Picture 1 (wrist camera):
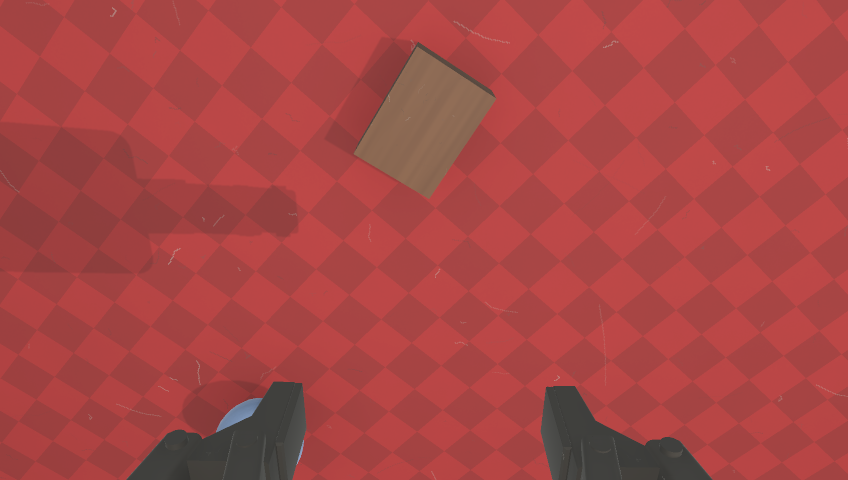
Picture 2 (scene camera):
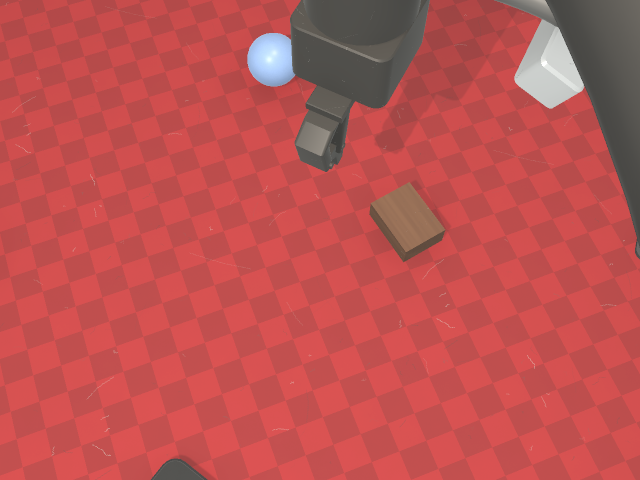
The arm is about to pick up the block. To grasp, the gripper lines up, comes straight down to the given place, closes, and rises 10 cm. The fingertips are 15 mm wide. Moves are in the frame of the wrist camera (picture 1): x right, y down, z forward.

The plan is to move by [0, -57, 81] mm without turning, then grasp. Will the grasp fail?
Yes.
